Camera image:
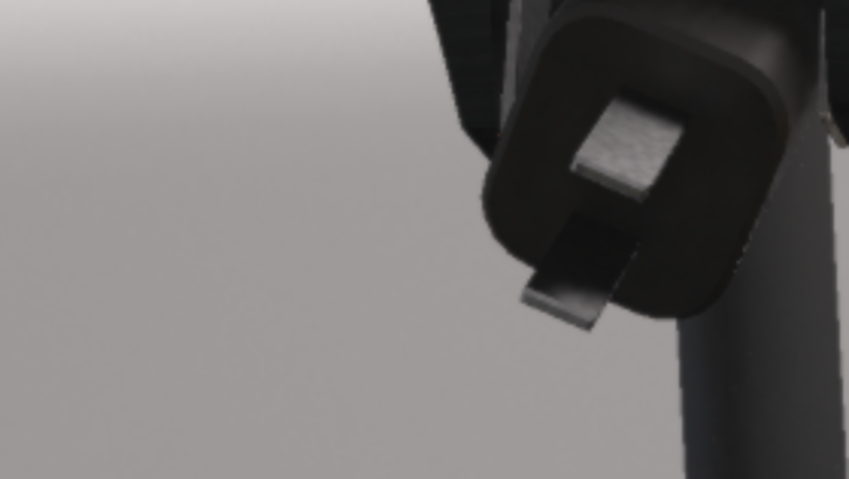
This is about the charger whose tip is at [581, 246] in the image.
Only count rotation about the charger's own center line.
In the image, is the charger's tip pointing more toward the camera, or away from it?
Toward
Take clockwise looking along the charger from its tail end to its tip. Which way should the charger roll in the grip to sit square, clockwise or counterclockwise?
Clockwise
